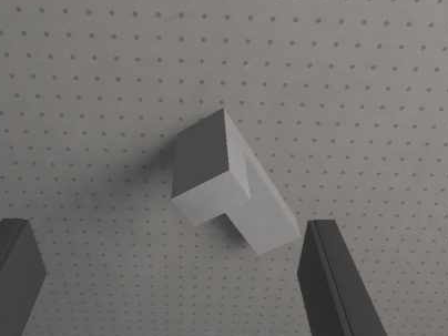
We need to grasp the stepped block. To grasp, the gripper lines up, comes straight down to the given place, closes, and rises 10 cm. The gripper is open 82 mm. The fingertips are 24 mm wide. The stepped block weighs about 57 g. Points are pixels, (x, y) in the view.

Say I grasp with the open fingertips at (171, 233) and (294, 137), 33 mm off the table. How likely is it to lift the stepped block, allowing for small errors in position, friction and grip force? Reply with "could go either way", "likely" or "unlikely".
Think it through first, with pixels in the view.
Way in: clear.
The fingers overlap it by 24 mm from their tips.
Width at the pads: 29 mm
Once gripped, the pads press on it about 5° from head-on.
Weight: about 57 g
Center of mass: (233, 183), 16 mm horizontally from the middle of where it's gripped
The pads can hold that.
Answer: likely
